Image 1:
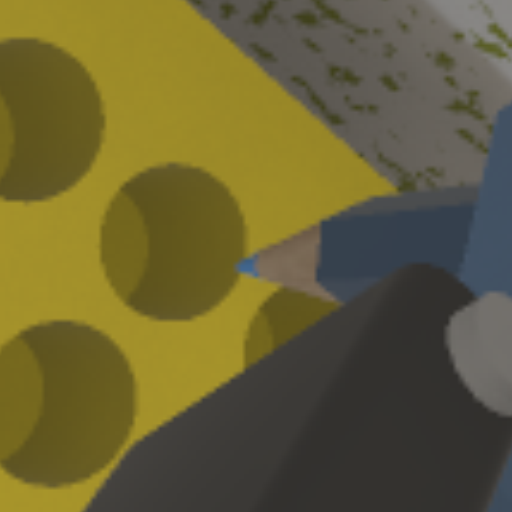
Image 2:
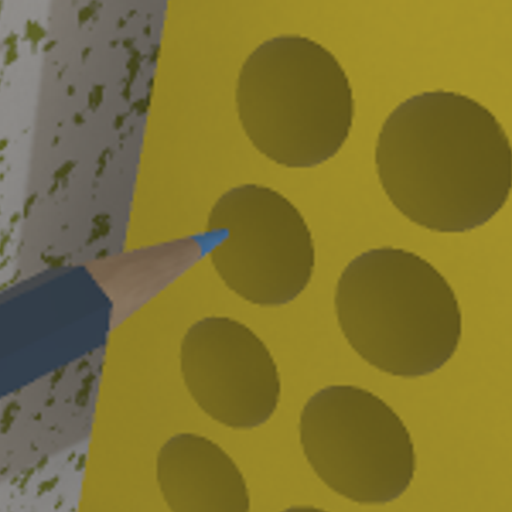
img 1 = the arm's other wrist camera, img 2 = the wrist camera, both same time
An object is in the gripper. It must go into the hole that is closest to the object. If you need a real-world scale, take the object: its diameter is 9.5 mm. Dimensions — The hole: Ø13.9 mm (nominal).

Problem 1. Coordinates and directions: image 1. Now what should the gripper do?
Move the object 2 mm up in the image and 3 mm closer to the camera. Then push it straight in.
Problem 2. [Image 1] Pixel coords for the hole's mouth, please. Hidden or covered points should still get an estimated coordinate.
(174, 242)
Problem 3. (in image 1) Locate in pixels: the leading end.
(241, 266)
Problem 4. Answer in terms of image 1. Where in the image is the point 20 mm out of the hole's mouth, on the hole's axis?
(282, 236)
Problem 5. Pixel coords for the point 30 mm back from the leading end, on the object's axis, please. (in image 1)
(414, 253)
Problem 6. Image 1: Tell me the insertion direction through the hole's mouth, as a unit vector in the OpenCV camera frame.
[-0.63, 0.08, 0.77]
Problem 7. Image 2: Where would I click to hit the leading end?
(225, 232)
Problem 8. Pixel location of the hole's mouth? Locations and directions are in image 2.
(258, 246)
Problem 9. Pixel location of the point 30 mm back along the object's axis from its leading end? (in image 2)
(24, 332)
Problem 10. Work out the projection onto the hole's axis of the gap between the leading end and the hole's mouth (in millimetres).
7 mm
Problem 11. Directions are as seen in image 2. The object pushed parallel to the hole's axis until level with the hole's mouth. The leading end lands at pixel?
(265, 215)
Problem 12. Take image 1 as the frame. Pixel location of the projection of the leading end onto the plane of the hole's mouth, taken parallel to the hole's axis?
(207, 267)
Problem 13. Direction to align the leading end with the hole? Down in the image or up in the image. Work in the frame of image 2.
down
